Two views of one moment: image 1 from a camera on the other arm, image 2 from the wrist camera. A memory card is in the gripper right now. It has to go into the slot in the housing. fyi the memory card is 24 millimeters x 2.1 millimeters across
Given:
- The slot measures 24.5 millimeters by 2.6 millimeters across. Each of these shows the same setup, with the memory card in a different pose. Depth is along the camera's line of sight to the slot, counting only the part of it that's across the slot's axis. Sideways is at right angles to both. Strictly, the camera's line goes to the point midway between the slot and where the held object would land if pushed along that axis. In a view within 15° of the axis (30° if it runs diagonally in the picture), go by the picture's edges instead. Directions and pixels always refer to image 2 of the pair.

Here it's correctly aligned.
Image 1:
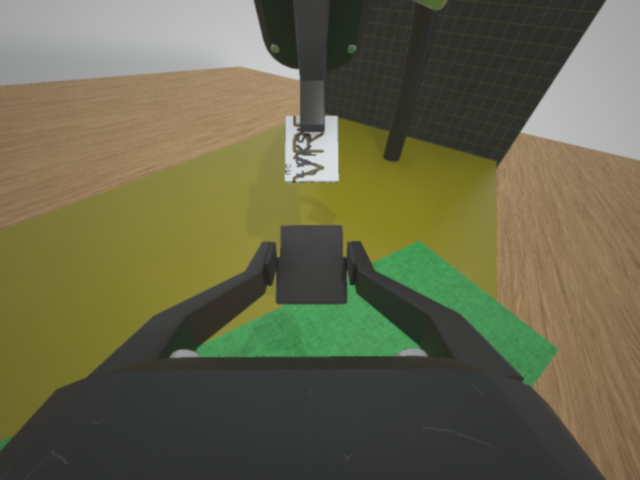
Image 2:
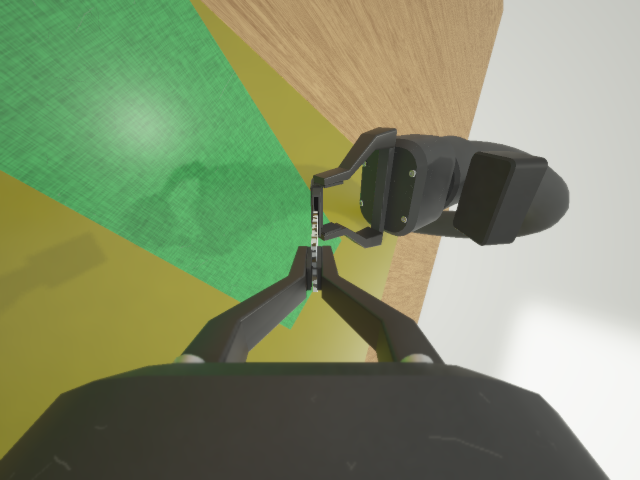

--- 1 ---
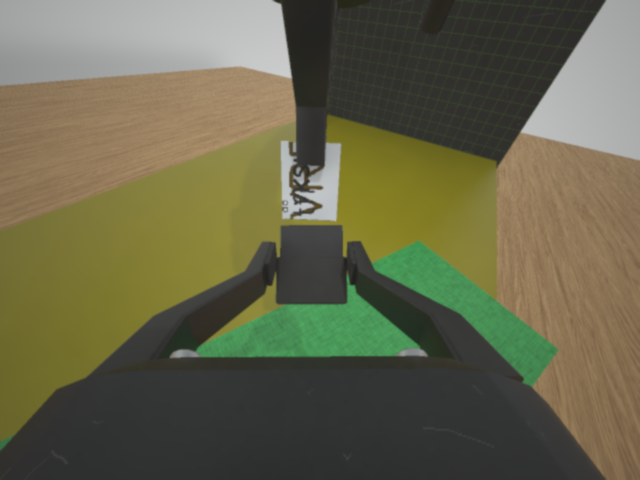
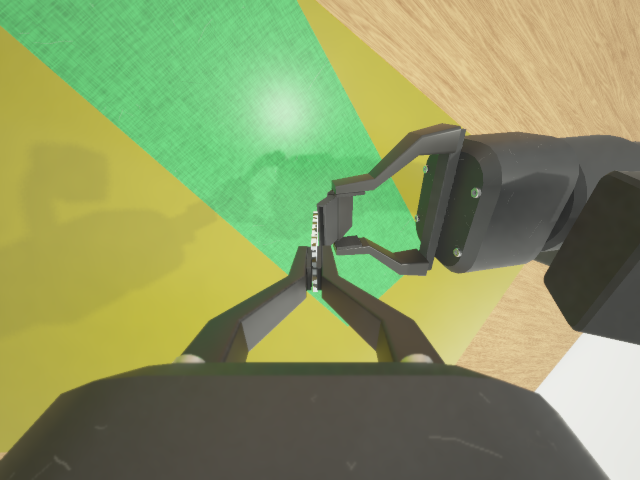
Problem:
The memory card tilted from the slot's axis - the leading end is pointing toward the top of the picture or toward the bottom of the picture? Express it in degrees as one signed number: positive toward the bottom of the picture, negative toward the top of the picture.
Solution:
-19.3

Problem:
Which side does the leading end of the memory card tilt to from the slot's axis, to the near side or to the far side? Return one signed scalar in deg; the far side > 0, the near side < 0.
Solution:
22.4
